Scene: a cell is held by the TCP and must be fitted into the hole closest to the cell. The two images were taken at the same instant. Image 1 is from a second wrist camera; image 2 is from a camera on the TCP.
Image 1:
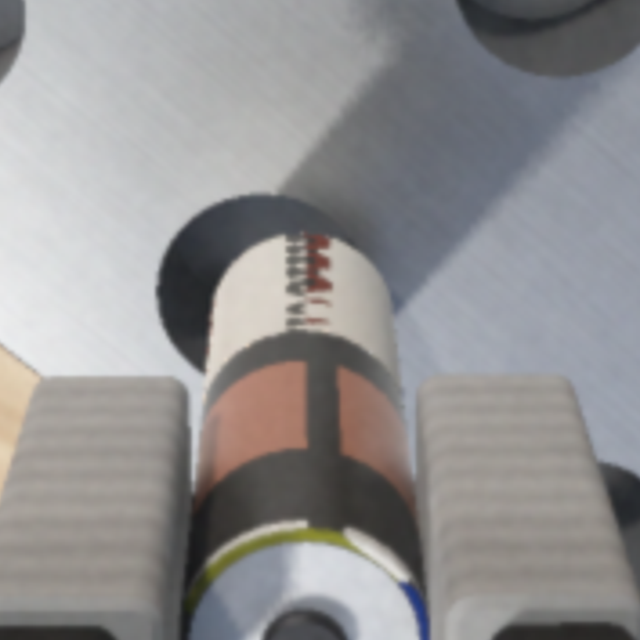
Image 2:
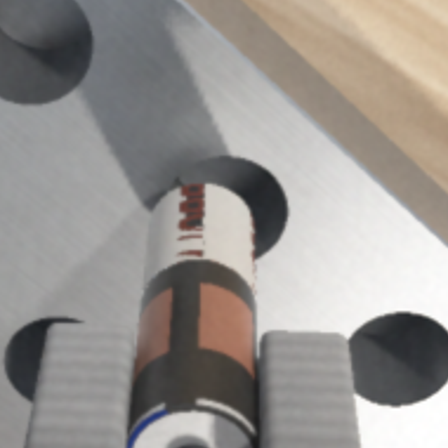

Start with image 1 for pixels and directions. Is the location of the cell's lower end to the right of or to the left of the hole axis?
Right
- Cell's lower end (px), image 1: [302, 317]
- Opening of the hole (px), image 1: [261, 294]
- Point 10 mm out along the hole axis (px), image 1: [259, 340]
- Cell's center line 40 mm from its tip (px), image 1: [303, 560]
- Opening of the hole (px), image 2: [225, 212]
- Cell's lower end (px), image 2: [201, 229]
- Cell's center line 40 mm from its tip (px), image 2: [194, 404]
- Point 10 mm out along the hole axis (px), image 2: [225, 248]
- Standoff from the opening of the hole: 5 mm
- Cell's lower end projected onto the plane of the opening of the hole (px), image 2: [201, 211]
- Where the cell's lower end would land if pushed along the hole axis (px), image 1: [302, 294]
